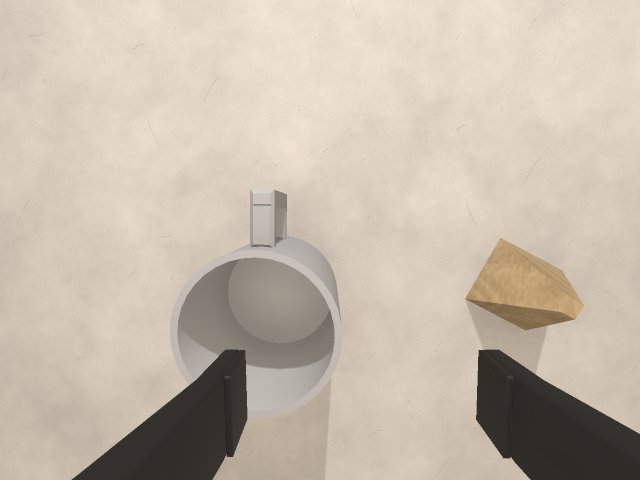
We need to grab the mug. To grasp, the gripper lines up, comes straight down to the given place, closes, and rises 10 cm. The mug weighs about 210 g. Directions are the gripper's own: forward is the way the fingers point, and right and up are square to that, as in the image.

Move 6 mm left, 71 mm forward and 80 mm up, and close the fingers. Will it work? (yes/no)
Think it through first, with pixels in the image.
Open fingertips: (264, 157) and (406, 155)
Their height above the table: 61 mm
Way in: clear.
Between the pads: nothing. They close 5 mm to the side of it.
Answer: no

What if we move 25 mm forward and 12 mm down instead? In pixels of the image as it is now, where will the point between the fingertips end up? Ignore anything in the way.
(355, 381)
